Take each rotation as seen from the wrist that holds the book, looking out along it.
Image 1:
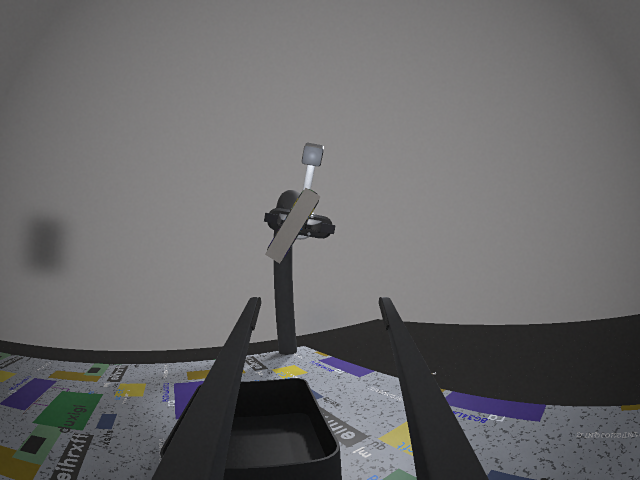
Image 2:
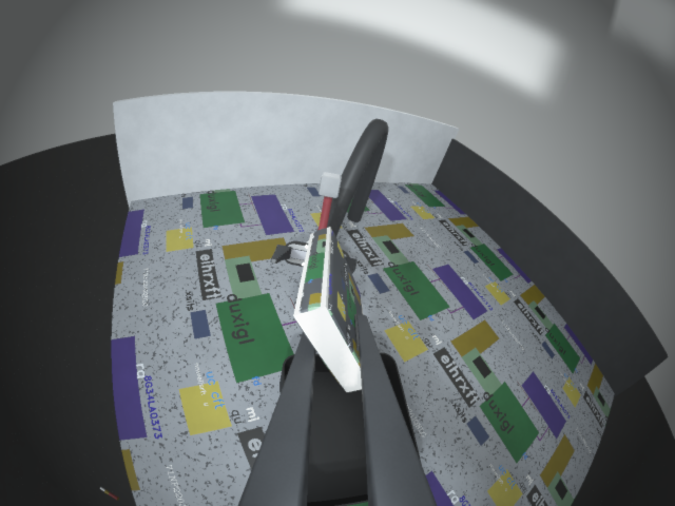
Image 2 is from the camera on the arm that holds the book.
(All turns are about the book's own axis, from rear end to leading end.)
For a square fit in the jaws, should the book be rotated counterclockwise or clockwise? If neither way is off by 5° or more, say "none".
clockwise
